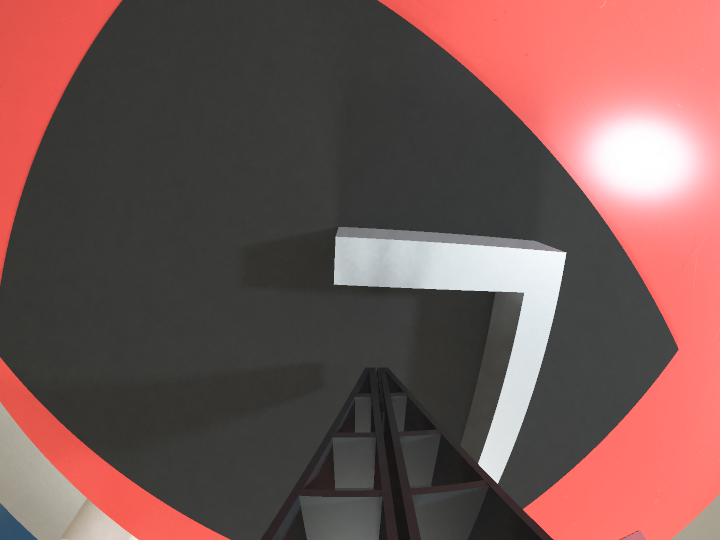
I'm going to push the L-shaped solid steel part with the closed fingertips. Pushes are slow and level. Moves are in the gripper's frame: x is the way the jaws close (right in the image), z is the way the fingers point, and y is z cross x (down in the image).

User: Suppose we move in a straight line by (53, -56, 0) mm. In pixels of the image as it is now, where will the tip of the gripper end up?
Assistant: (512, 250)

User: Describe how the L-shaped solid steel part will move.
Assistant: It slides, and turns clockwise by about 15° (seen from above).
